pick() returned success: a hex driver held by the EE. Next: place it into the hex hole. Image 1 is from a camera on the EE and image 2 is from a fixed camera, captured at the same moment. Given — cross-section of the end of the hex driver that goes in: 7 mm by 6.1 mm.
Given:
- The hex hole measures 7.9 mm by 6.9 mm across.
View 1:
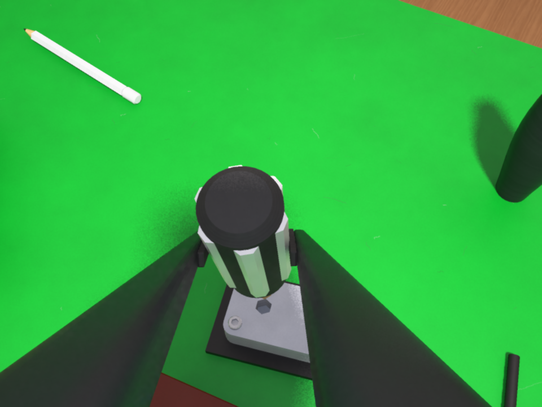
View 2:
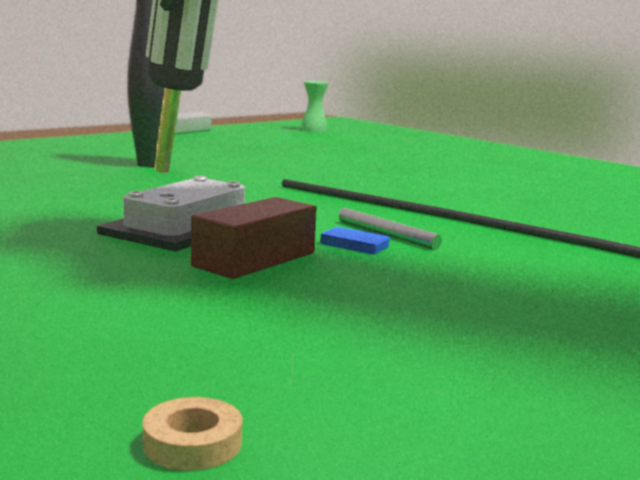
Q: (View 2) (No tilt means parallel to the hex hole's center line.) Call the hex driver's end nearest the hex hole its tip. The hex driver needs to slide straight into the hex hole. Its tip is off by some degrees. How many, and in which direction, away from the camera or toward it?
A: 7 degrees, away from the camera.
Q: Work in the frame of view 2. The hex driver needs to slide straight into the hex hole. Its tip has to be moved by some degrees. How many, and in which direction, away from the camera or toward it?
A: 7 degrees, toward the camera.
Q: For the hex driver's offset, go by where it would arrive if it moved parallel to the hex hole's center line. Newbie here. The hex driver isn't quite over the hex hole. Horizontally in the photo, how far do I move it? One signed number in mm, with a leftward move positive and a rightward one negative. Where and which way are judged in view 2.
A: -2 mm
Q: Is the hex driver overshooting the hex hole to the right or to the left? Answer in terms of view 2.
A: left
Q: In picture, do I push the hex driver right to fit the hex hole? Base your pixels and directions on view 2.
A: Yes
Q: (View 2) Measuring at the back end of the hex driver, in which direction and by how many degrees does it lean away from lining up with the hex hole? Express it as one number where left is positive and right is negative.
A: -8°
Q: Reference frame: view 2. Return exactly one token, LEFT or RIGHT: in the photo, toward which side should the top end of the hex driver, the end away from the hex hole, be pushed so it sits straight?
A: LEFT
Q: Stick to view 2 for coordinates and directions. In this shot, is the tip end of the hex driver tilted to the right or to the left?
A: It's tilted to the left.
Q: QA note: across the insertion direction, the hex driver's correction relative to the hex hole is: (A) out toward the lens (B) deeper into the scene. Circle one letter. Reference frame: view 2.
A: A
